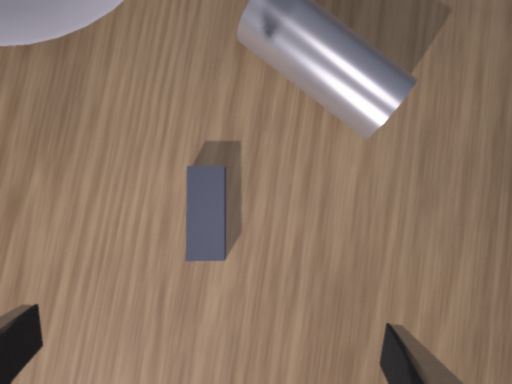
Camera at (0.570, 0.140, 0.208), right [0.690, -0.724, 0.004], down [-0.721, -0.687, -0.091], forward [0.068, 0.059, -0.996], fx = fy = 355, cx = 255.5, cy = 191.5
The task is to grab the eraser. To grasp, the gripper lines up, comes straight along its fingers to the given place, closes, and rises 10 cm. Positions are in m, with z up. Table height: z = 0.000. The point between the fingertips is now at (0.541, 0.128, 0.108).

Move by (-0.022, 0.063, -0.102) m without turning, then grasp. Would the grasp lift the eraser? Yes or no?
No
